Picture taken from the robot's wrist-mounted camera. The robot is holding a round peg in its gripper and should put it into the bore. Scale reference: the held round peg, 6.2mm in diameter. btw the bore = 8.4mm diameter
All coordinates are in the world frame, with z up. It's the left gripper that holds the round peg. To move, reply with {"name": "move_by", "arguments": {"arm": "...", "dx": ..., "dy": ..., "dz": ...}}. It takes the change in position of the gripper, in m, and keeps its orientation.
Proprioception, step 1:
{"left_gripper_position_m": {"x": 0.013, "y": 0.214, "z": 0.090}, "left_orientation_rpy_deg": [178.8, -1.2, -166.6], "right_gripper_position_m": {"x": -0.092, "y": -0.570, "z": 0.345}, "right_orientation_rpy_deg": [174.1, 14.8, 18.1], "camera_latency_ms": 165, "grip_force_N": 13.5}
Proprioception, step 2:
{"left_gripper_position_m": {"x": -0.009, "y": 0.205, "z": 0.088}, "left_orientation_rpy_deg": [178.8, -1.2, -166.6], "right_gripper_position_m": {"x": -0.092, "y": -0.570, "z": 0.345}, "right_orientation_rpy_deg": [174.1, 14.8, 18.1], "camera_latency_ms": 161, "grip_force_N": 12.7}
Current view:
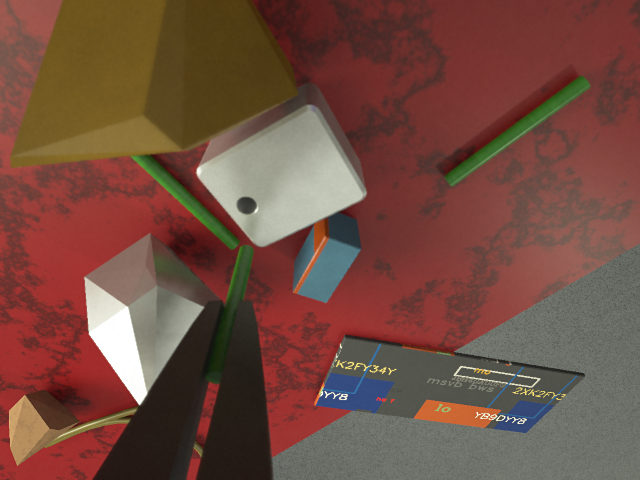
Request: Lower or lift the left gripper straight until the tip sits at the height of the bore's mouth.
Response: {"name": "move_by", "arguments": {"arm": "left", "dx": 0.000, "dy": 0.000, "dz": -0.001}}
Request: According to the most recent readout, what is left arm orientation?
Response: [178.8, -1.2, -166.6]
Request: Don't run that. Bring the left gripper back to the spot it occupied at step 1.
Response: {"name": "move_by", "arguments": {"arm": "left", "dx": 0.022, "dy": 0.009, "dz": 0.002}}
